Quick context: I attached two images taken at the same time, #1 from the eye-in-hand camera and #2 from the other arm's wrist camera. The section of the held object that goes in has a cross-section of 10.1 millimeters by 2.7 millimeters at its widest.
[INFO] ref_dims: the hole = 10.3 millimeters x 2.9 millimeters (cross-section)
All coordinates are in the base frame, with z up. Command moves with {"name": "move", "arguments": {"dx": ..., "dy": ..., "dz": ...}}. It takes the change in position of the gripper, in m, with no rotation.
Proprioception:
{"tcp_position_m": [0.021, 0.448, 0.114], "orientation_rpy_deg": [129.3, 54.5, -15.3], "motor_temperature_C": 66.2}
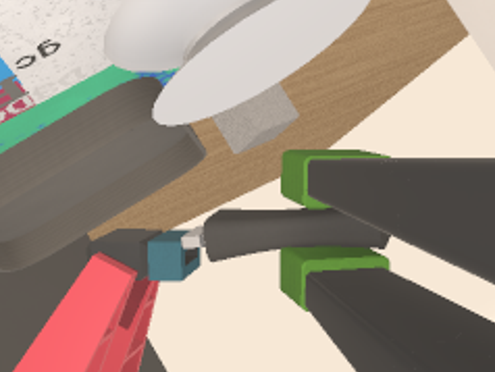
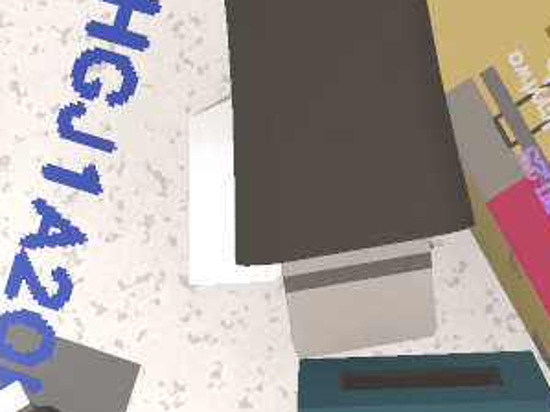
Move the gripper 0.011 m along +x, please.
{"name": "move", "arguments": {"dx": 0.011, "dy": 0.000, "dz": 0.000}}
